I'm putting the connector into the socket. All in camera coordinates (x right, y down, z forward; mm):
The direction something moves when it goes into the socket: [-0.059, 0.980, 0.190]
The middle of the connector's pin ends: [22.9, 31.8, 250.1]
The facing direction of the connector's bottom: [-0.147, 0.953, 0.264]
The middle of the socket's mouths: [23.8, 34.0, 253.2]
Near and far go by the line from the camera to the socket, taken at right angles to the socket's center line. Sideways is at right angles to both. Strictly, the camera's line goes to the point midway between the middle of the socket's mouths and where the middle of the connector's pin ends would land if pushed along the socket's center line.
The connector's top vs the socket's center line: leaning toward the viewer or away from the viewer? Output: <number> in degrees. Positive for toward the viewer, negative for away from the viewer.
3.8
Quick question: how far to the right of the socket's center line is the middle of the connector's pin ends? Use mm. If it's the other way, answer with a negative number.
-1
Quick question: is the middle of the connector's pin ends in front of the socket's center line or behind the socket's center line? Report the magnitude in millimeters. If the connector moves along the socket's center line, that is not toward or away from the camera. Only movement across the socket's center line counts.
3 mm in front
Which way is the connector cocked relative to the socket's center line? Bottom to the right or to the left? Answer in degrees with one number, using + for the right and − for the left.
-5.5
